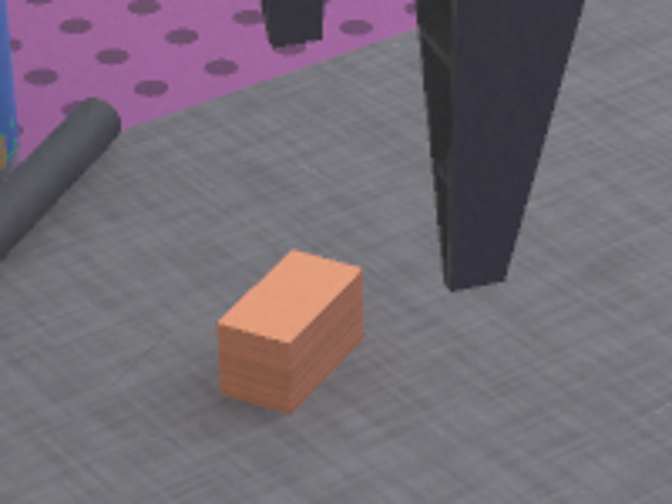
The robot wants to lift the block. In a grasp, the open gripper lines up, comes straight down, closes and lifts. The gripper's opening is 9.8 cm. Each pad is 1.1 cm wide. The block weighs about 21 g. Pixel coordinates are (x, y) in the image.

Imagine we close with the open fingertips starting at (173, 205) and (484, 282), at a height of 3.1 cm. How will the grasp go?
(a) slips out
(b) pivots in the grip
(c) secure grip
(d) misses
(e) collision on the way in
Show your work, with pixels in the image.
Way in: clear.
Between the pads: nothing. They close 0.7 cm short of it.
Answer: d
